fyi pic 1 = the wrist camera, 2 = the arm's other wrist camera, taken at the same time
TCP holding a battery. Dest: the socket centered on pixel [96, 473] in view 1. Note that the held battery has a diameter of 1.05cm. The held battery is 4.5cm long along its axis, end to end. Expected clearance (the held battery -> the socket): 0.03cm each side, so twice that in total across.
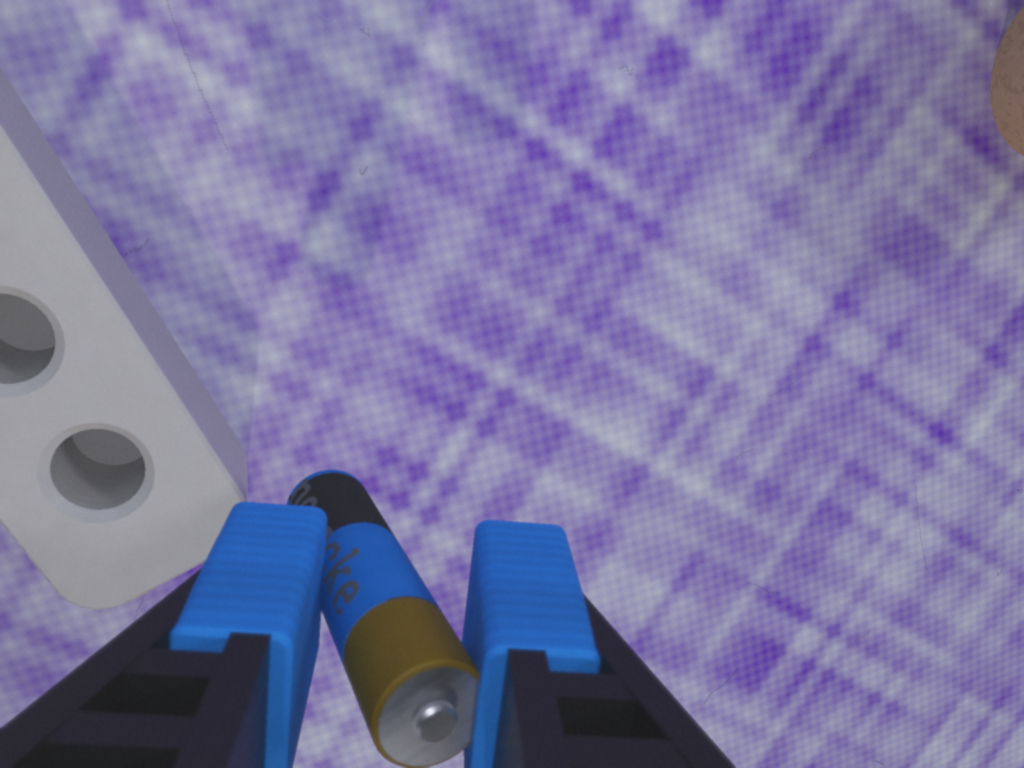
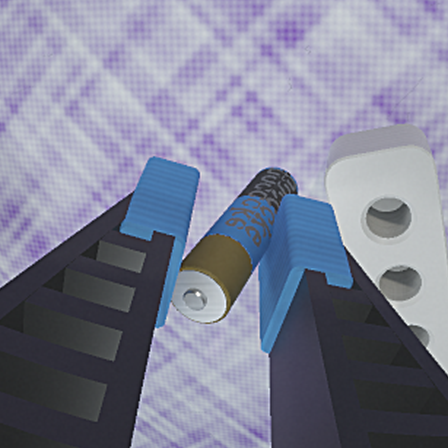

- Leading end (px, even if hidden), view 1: (326, 507)
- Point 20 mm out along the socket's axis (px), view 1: (68, 549)
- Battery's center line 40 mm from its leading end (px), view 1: (419, 689)
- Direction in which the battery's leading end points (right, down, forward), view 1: [-0.38, -0.28, 0.88]
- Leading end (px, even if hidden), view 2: (275, 188)
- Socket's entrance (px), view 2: (388, 220)
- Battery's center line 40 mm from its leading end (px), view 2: (206, 283)
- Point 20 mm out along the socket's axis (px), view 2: (392, 264)
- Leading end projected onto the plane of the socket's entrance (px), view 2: (280, 176)
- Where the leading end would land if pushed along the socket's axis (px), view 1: (322, 484)
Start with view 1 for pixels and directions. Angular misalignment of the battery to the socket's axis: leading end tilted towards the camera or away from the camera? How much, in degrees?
Away, 2 degrees
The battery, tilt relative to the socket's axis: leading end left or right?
Left
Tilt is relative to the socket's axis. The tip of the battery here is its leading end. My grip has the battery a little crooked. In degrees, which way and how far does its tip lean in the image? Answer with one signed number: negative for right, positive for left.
7°
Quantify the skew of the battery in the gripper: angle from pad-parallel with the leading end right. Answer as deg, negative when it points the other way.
-18
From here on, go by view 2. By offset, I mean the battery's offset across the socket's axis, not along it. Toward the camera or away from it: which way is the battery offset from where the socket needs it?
Toward
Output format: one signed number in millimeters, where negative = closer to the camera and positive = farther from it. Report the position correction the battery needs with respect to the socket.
8.0
